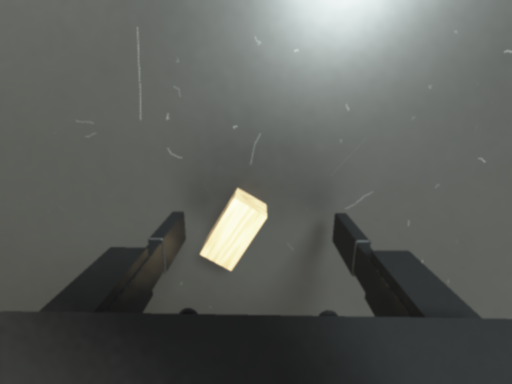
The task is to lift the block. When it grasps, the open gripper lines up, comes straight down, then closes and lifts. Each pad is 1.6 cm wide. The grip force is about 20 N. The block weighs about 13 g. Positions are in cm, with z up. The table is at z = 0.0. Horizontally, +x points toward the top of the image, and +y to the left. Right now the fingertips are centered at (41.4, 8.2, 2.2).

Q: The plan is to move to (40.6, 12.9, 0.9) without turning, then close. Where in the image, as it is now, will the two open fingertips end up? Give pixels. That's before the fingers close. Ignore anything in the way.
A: (120, 228) and (255, 229)

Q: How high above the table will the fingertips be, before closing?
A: 0.9 cm

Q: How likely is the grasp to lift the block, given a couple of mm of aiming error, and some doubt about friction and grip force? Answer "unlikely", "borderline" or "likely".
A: unlikely

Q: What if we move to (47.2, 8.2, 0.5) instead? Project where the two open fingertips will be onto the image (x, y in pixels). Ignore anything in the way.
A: (185, 126) and (333, 127)

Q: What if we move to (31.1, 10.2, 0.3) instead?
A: (175, 338) and (290, 340)
